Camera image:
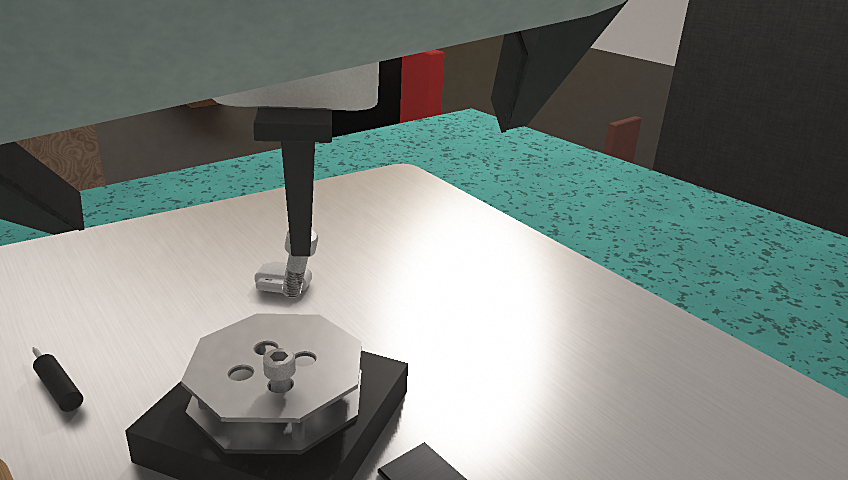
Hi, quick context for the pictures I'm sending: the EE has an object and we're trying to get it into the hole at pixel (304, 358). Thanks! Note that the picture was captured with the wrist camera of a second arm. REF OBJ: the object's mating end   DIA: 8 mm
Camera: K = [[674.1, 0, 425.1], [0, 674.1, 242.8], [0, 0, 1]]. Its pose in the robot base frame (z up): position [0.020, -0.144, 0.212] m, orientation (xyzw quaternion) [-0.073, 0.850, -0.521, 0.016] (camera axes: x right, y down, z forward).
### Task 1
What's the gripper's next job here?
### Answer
Swing the object's top 11 degrees left and 8 degrees away from the camera, pivoting on its tip. Move the object 4.1 mm right and 9.9 mm towards the camera. Then guide it straight in.

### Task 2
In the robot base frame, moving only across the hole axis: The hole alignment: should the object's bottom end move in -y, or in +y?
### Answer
+y

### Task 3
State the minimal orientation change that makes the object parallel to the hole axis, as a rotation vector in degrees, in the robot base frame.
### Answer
[4, 13, 0]

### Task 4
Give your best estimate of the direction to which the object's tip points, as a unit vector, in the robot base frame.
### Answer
[0.23, -0.07, -0.97]

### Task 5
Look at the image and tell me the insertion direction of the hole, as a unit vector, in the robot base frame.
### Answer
[0.00, 0.00, -1.00]
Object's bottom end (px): (291, 292)
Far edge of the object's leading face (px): (291, 286)
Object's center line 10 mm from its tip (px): (294, 273)
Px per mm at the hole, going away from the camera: 1.4
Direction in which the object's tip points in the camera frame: [-0.26, 0.80, 0.53]

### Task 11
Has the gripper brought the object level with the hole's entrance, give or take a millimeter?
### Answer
No
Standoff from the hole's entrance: 27.2 mm
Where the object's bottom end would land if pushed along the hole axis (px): (293, 345)
